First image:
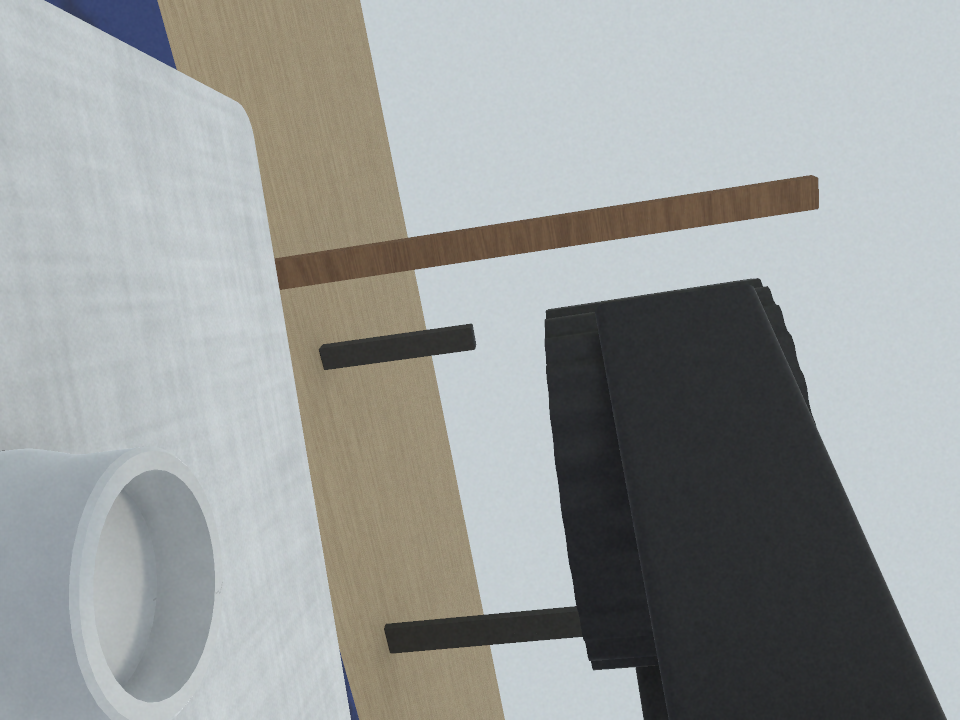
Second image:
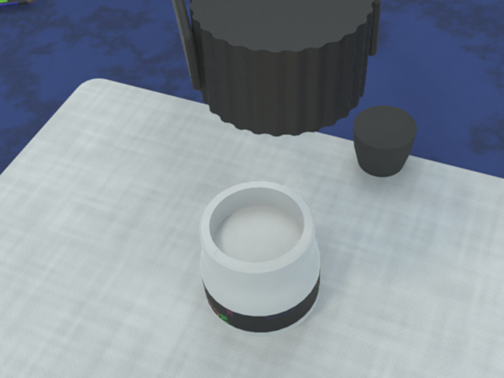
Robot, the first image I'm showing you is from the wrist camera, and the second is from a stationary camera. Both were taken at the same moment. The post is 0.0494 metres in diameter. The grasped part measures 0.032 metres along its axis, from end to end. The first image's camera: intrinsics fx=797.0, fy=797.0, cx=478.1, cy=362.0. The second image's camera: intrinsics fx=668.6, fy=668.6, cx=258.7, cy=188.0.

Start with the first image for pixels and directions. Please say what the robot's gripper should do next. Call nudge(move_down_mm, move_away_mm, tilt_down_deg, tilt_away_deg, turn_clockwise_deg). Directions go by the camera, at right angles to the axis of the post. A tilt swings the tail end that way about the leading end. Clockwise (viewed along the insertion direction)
nudge(9.0, 9.4, 0, 2, 0)
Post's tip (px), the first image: (162, 581)
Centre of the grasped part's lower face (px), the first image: (572, 483)
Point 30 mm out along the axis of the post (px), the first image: (320, 565)
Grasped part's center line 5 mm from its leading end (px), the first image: (604, 479)
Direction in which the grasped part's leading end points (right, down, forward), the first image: [-0.98, 0.14, 0.16]
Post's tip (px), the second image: (256, 223)
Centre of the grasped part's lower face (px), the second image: (281, 80)
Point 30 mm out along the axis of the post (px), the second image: (252, 175)
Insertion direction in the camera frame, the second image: [0.05, 0.66, 0.75]
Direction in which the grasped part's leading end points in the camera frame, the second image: [0.03, 0.68, 0.73]
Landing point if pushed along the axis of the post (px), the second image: (286, 219)
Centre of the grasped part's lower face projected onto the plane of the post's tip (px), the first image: (131, 532)
